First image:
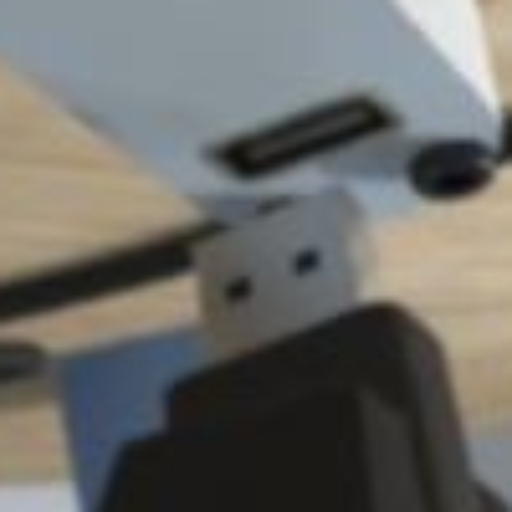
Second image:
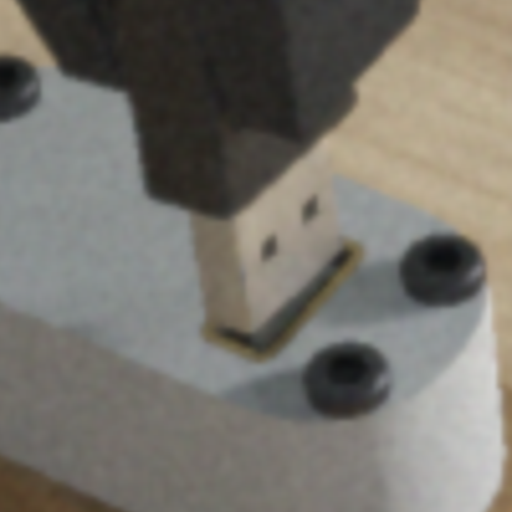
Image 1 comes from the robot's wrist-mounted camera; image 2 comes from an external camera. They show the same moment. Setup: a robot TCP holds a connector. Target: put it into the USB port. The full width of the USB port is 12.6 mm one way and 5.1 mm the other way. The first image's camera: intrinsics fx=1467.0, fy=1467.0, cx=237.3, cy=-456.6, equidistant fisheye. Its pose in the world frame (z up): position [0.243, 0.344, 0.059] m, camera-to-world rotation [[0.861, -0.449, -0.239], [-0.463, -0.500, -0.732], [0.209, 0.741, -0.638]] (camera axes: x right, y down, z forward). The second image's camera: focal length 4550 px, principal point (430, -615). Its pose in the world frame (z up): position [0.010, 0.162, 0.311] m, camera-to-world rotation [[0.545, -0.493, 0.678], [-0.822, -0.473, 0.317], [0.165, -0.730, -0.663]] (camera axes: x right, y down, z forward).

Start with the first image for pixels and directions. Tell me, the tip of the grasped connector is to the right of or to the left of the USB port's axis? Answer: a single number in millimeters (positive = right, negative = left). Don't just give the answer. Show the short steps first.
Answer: Tip at (279, 227), USB port at (302, 139)
Gap along the axis ≈ 5.0 mm
Pushed straight in, it lands at (273, 168)
Its miss has a component of 32.6 px left
Scale that way ≈ 13.95 px/mm
Offset = 32.6 / 13.95 = 2.3 mm
Answer: -2.3
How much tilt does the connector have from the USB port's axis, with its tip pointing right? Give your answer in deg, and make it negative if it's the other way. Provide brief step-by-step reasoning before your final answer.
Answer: Tip at (279, 227)
10 mm back along its center line: (297, 341)
If it were straight, that would be at (292, 352)
The difference has a component of 6.2 px right
At about 15.07 px/mm, that's 6.2 / 15.07 = 0.4 mm
Its back end leans asin(0.4 / 10) = 2° that way, so its tip points left
Answer: -2
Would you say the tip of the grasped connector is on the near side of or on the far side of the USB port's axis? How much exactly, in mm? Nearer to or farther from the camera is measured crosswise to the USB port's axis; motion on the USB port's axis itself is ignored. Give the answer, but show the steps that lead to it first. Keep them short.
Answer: The first image: tip at (279, 227), USB port at (302, 139)
The second image: tip at (275, 285), USB port at (283, 291)
Let g be the gap along the axis, d the offset away from the first image's camera, and s the offset to the right in the first image
s ≈ -2.3 mm
In the first image it looks 6.2 mm out along the axis: 0.85 g + 0.52 d + 0.01 s = 6.2
In the second image it looks 0.6 mm out along the axis: 0.72 g - 0.63 d + 0.29 s = 0.6
Solving: g = 5.0 mm, d = 3.7 mm
Answer: 3.7 mm to the far side
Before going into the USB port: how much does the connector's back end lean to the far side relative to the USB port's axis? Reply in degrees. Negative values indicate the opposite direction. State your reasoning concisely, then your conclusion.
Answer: Tip at (279, 227)
10 mm back along its center line: (297, 341)
If it were straight, that would be at (292, 352)
The difference has a component of 8.8 px to the near side
At about 5.73 px/mm, that's 8.8 / 5.73 = 1.5 mm
Its back end leans asin(1.5 / 10) = 9° that way, so its tip points to the far side
Answer: -9
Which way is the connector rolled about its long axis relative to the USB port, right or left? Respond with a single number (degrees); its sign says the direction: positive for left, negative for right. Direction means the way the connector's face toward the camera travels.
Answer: 0
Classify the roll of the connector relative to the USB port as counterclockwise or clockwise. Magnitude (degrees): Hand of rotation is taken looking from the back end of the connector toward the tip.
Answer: 0°
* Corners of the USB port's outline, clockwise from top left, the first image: (208, 152), (365, 94), (397, 124), (244, 180)
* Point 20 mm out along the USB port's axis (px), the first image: (333, 394)
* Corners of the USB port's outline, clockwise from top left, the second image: (303, 229), (357, 252), (264, 356), (209, 332)
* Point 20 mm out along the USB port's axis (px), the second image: (259, 95)
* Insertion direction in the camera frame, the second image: [0.07, 0.83, 0.55]
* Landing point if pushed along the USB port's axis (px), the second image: (281, 333)
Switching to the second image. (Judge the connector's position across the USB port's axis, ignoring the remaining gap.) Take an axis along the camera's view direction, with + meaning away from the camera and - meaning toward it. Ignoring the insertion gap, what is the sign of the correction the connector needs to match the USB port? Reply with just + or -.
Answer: +
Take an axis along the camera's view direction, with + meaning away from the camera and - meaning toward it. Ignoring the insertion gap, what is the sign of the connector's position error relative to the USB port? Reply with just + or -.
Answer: -
